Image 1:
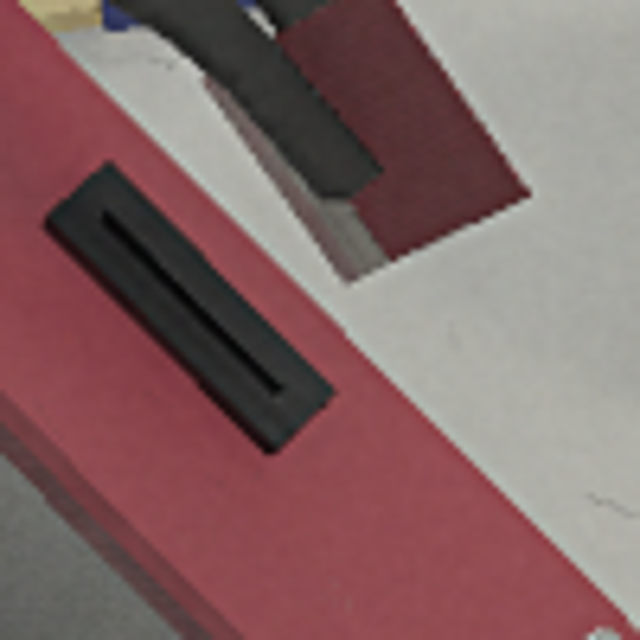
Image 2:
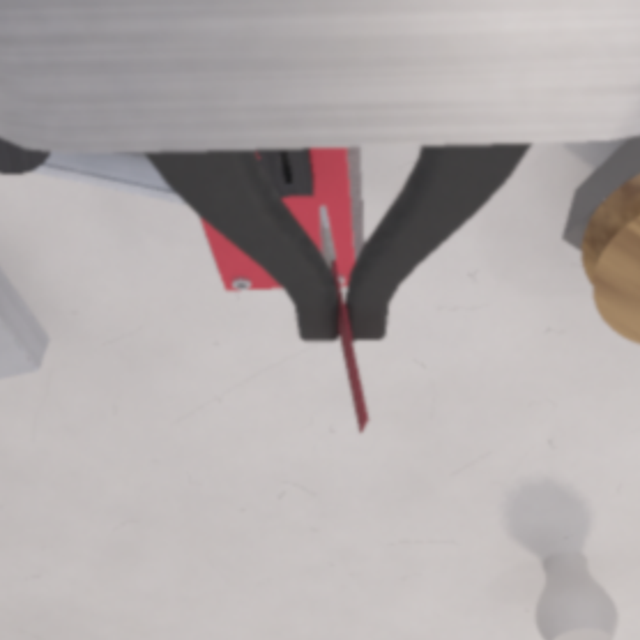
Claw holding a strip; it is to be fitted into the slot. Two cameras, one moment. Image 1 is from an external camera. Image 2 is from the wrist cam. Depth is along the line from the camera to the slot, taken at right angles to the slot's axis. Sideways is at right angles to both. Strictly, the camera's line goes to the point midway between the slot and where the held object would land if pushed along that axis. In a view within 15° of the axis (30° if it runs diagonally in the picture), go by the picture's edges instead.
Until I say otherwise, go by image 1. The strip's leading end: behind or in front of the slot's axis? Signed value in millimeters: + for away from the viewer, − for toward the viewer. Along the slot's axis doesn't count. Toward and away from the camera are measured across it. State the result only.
8.5
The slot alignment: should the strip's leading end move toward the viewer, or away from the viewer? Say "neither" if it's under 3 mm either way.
Toward
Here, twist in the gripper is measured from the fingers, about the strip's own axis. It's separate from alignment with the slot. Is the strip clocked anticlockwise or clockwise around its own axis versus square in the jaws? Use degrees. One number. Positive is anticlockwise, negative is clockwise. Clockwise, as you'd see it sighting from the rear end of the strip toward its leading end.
-1.4
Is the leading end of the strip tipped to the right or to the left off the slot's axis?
Left
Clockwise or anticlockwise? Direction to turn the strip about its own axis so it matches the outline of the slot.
Anticlockwise
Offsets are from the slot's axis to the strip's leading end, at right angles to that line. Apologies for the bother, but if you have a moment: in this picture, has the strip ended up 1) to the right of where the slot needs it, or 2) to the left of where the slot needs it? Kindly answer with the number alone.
1
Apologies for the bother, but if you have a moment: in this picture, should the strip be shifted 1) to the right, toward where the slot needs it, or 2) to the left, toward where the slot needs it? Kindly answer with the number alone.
2
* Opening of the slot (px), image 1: (192, 302)
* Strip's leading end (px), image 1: (275, 181)
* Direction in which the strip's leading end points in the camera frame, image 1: [-0.52, 0.16, 0.84]
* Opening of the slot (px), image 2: (281, 142)
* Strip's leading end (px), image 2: (322, 231)
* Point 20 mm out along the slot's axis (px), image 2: (280, 224)
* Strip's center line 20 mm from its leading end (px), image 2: (343, 330)
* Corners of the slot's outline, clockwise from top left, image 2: (268, 93), (277, 92), (292, 185), (285, 185)
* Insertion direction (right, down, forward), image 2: [-0.02, -0.90, 0.43]
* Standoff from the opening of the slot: 22.9 mm
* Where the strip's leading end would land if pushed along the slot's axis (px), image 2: (322, 136)
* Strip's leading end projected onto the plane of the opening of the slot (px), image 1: (233, 251)
